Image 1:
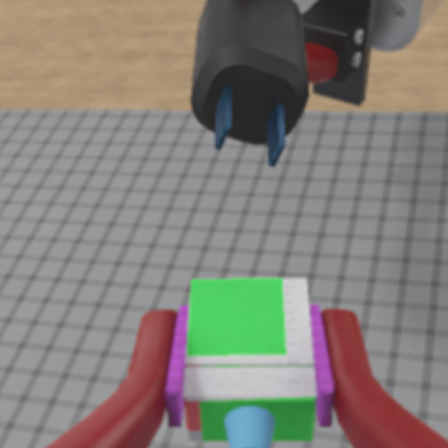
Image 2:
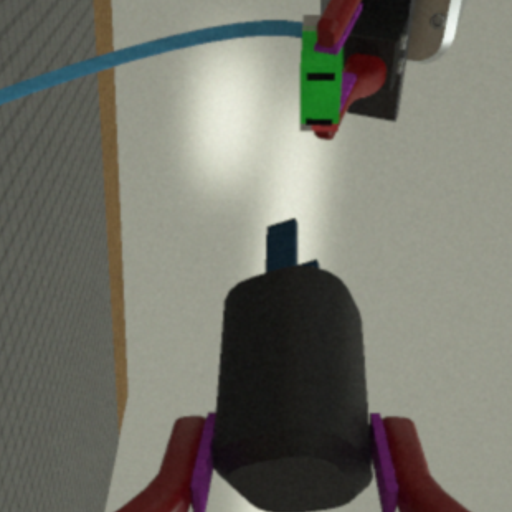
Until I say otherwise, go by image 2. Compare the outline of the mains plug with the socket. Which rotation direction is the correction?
Clockwise

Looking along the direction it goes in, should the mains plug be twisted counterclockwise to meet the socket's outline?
No.

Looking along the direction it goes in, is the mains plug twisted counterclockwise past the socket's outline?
Yes.

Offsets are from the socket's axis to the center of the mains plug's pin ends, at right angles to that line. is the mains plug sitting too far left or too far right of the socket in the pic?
too far left

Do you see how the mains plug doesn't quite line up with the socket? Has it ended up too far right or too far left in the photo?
It's ended up too far left.

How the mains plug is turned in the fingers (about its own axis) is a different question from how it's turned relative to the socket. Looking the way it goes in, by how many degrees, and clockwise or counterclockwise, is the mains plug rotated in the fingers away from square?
It's rotated 22° counterclockwise away from square.

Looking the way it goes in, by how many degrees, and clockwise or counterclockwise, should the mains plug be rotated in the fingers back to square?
It should be rotated 22° clockwise back to square.

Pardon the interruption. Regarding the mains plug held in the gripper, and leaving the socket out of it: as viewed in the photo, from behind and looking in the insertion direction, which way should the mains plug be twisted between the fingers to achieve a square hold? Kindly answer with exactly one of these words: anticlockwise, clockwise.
clockwise

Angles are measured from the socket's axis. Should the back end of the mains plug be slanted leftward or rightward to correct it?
It should be slanted leftward.

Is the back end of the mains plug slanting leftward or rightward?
It slants rightward.

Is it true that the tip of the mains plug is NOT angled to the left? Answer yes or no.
no
